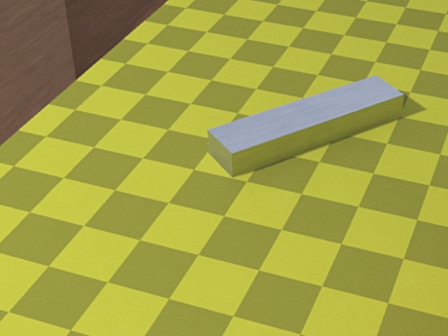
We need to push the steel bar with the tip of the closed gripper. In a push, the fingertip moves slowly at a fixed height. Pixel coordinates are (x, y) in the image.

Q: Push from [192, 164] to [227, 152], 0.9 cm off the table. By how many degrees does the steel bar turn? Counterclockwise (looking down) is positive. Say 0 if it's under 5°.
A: 0
